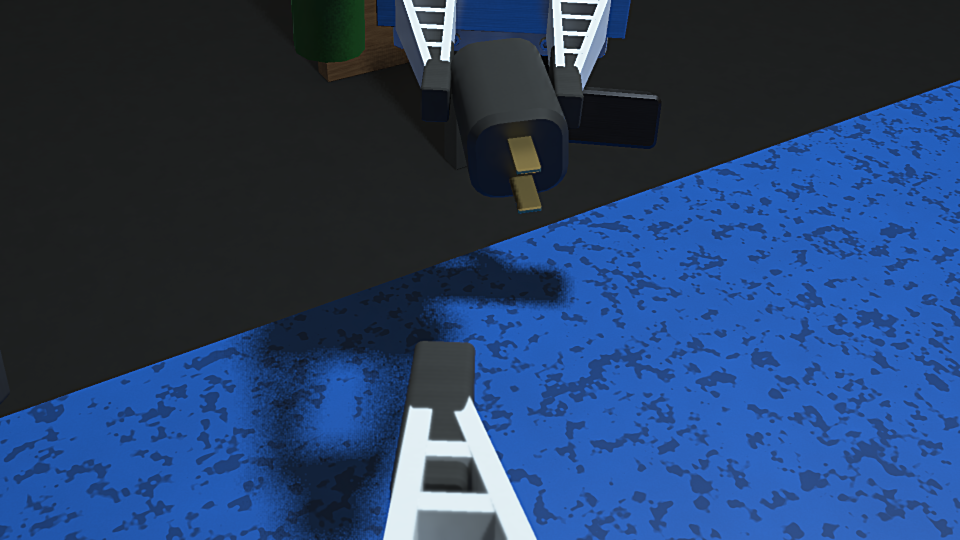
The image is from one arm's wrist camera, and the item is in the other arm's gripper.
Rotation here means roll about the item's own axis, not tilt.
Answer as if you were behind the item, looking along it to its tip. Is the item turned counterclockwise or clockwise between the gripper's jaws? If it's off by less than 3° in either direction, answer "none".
Clockwise
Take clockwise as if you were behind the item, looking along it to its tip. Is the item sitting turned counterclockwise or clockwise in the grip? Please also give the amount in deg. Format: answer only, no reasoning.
Clockwise, 6°
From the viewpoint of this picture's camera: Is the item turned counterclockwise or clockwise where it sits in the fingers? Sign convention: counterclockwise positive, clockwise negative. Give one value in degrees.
6
